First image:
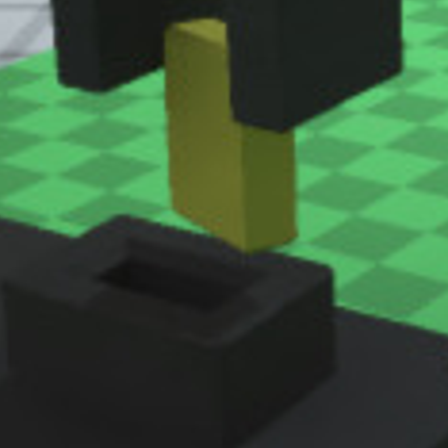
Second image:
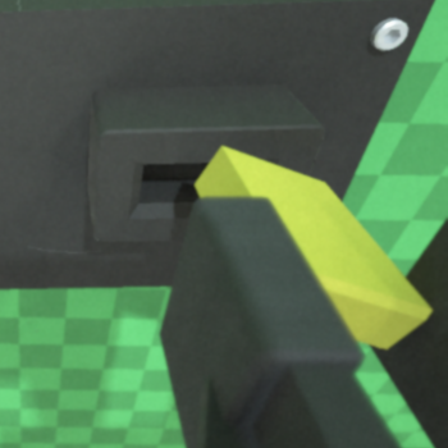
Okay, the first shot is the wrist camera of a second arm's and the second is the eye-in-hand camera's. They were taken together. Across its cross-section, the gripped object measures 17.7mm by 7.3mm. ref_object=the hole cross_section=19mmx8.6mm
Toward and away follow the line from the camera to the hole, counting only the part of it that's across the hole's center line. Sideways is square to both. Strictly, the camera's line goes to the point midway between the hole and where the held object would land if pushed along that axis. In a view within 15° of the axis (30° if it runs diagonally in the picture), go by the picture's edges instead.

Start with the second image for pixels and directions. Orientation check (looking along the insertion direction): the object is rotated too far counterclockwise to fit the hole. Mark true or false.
False
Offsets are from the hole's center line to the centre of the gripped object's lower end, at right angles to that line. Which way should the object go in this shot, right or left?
It should go left.
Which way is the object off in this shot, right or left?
It's off to the right.
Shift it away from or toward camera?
Away
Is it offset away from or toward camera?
Toward
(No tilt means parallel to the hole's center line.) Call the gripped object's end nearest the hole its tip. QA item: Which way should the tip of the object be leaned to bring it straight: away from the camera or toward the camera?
The tip should be leaned 2° toward the camera.
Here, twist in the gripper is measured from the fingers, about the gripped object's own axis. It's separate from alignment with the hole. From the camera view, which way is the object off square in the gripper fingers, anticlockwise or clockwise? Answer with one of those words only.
clockwise
